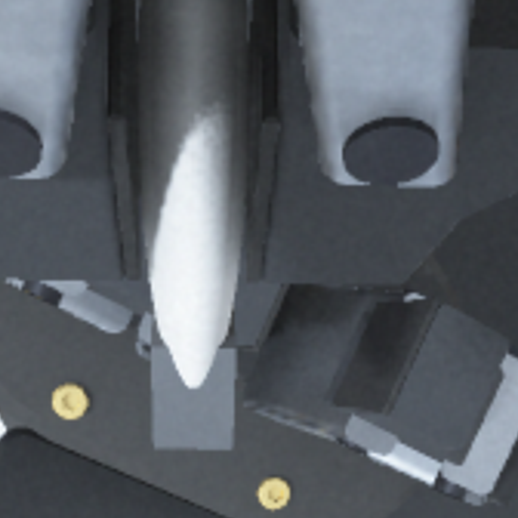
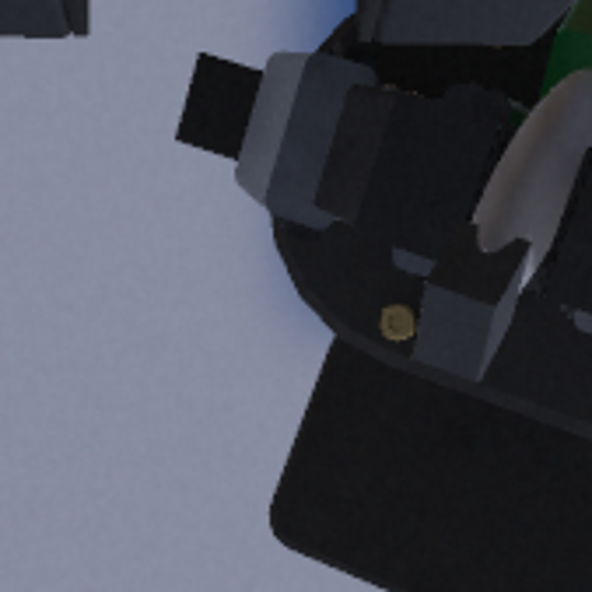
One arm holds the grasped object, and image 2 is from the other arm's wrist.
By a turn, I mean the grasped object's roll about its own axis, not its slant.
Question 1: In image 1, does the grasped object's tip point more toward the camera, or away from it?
Away
